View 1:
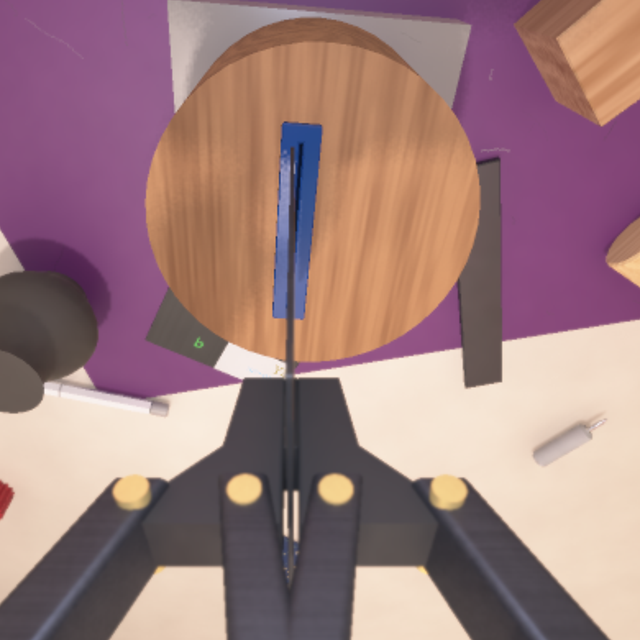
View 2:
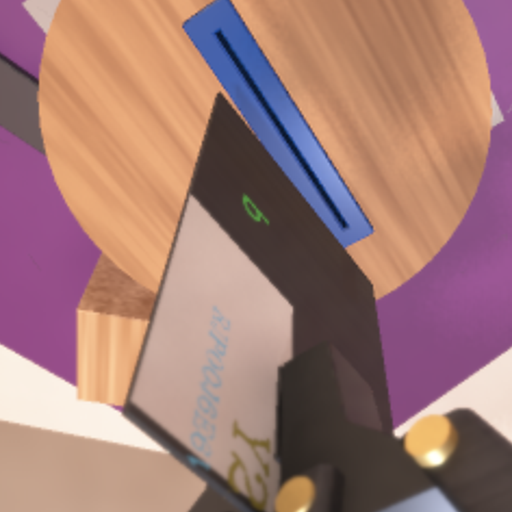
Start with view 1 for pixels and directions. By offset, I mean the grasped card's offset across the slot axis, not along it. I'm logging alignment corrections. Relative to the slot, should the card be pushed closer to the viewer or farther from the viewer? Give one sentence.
It should be pushed farther from the viewer.
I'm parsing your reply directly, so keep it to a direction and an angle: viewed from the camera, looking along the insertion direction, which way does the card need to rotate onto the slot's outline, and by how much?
clockwise 4°
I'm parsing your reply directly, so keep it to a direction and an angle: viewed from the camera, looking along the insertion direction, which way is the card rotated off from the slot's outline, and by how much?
counterclockwise 4°
